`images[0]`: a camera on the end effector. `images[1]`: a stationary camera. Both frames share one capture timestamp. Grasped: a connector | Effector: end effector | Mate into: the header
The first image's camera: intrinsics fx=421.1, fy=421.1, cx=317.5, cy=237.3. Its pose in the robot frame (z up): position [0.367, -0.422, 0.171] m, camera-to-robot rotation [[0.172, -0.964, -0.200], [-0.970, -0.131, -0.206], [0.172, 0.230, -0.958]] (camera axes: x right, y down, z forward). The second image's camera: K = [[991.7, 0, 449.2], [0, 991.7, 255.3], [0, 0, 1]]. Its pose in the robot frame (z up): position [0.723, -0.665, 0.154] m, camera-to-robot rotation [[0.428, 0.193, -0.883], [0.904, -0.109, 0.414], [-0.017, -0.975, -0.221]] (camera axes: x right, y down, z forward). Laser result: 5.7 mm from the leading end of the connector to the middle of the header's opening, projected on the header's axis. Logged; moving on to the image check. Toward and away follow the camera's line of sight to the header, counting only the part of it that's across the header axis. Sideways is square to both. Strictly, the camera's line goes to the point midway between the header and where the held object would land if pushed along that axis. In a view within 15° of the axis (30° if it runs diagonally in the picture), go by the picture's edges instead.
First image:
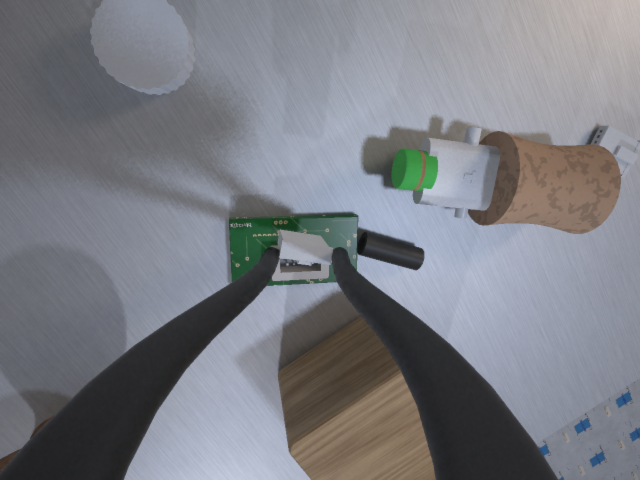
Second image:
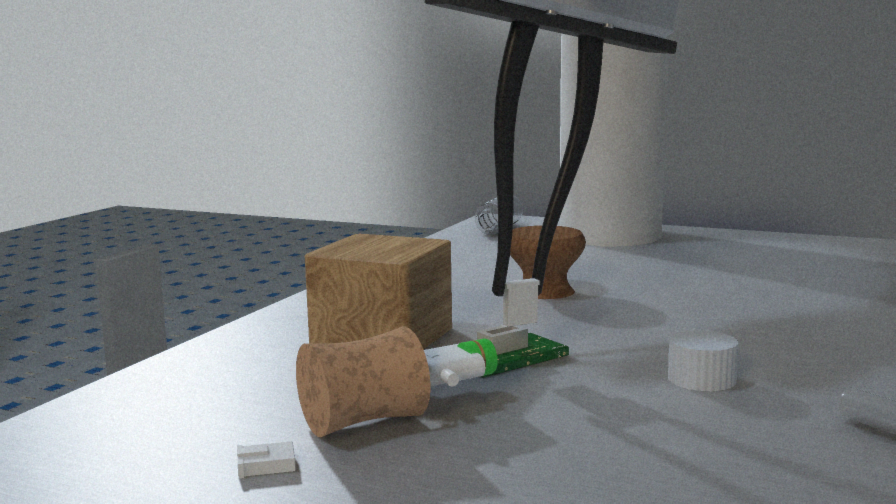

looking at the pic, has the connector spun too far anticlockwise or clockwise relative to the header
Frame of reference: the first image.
clockwise
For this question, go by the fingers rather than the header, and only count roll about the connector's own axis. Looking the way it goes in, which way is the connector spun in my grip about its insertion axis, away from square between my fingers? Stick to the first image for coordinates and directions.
Clockwise
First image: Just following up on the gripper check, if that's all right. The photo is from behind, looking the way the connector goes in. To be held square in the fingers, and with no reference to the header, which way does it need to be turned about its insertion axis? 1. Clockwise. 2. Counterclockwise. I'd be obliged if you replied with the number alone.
2
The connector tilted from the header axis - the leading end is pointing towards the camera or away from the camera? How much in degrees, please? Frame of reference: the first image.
0 degrees
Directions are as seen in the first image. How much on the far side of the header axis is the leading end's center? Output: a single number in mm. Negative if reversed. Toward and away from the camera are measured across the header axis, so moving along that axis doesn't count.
-11.3
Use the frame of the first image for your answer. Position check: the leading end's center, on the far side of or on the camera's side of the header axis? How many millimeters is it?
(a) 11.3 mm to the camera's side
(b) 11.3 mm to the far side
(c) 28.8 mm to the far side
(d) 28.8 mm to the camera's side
a
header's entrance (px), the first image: [300, 265]
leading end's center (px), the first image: [299, 239]
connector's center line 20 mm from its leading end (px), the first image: [306, 253]
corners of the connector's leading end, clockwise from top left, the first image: [279, 229], [320, 235], [318, 248], [277, 242]
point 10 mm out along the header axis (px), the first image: [304, 272]
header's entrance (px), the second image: [502, 329]
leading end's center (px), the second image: [520, 323]
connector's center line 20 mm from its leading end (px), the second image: [520, 282]
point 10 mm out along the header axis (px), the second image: [502, 309]
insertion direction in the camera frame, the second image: [0.02, 0.98, 0.22]
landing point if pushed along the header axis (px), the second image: [520, 335]
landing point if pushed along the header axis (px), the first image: [297, 235]
